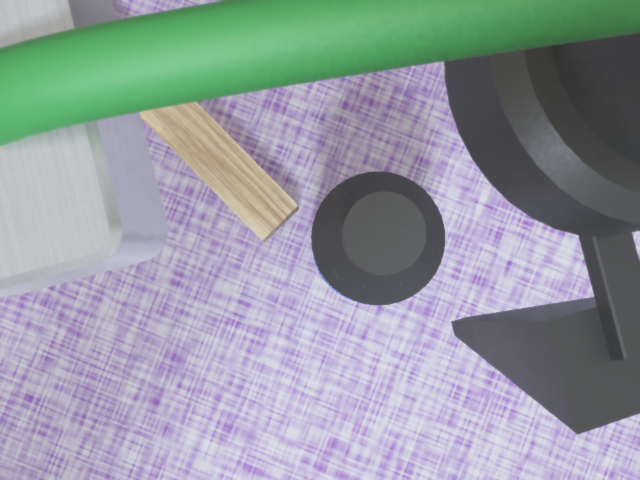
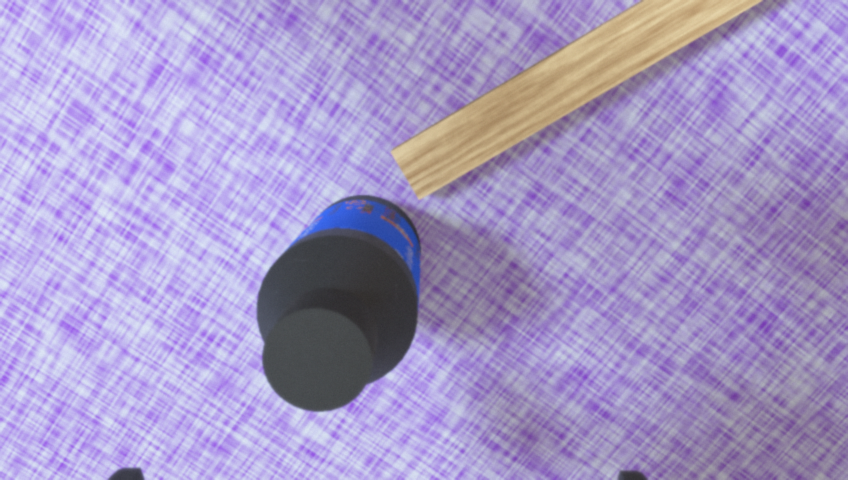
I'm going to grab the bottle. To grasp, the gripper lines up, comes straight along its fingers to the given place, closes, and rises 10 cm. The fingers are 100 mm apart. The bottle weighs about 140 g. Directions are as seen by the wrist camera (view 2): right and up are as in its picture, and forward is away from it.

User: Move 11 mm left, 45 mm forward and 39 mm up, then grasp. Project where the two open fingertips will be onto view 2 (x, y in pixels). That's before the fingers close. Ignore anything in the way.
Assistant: (173, 277) and (529, 278)

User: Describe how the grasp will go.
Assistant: It's held firmly, and lifts cleanly.
